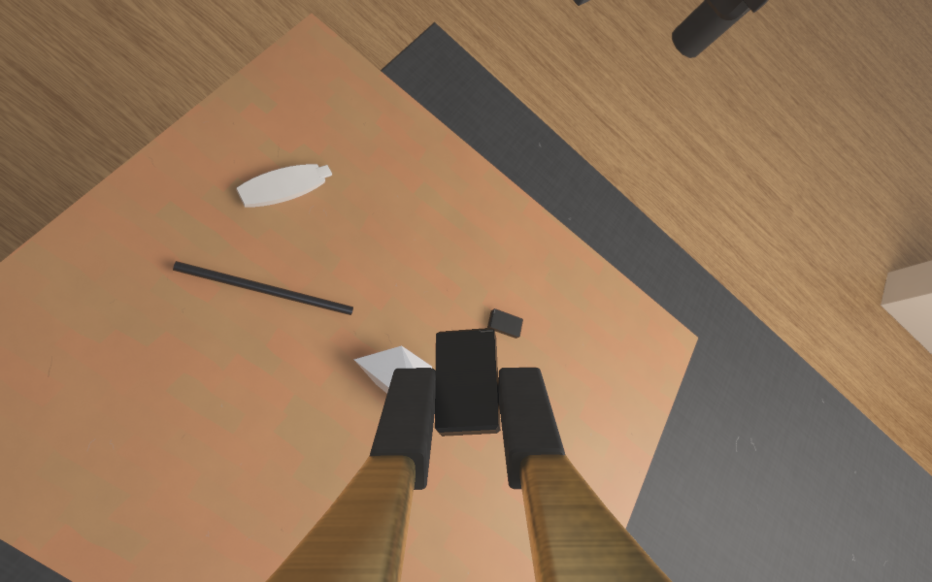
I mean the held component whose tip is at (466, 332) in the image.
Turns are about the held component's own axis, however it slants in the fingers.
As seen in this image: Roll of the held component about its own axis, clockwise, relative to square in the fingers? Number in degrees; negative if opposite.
-8
